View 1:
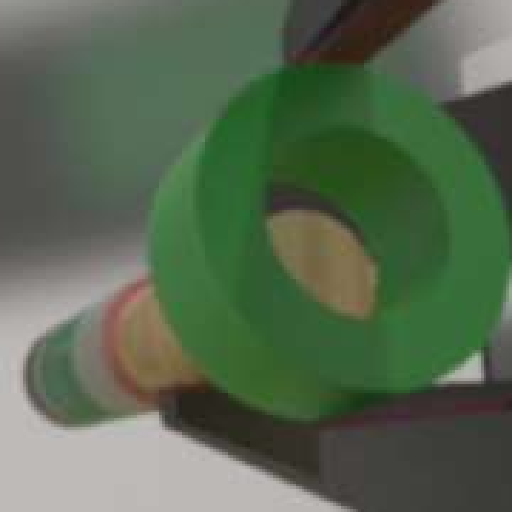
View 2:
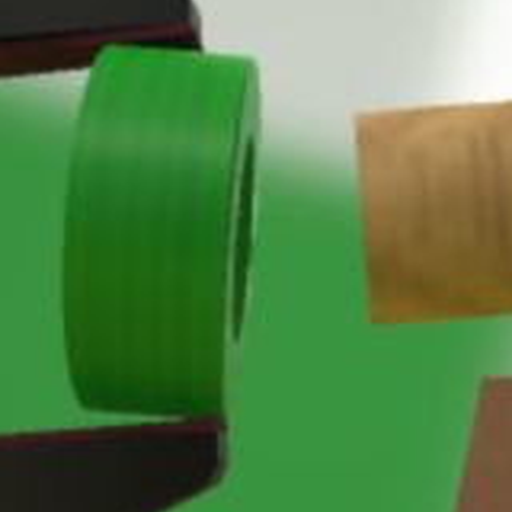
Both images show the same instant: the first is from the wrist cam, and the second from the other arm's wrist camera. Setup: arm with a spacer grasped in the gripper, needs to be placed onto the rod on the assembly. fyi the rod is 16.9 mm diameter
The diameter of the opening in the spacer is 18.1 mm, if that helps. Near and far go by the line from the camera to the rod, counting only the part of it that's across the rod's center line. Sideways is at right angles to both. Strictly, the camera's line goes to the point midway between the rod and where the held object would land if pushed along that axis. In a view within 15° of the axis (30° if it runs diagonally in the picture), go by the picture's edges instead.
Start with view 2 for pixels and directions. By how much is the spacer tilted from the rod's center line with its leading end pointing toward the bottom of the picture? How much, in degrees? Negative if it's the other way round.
9

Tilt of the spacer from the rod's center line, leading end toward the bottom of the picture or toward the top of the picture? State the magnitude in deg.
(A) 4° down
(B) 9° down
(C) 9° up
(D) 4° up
B

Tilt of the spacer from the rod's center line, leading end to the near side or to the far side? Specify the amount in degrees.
far side, 2°

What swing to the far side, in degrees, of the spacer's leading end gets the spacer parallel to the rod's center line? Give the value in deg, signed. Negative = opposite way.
-2

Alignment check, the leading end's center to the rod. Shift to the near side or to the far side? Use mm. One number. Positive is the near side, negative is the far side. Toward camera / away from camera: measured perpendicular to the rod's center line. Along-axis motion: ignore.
6

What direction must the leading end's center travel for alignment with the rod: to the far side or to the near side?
near side

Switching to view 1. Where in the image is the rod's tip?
(304, 286)

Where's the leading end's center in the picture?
(292, 266)

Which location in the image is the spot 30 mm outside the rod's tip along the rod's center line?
(475, 220)

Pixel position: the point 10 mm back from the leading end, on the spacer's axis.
(347, 228)

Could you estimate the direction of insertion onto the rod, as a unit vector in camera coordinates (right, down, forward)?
[-0.20, 0.10, 0.98]

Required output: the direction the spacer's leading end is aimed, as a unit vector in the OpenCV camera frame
[-0.25, 0.25, 0.94]

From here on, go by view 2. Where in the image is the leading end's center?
(244, 241)

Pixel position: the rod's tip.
(362, 220)

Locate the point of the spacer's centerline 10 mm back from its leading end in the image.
(127, 232)

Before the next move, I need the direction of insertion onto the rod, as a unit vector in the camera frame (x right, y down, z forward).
[1.00, -0.08, -0.04]

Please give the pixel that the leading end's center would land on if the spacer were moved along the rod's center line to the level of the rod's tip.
(363, 231)

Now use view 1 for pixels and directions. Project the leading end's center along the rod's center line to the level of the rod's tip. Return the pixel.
(250, 285)

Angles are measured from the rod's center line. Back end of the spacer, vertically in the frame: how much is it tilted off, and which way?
7°, up

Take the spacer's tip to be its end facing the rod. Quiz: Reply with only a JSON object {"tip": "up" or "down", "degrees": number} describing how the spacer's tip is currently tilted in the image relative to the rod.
{"tip": "down", "degrees": 7}
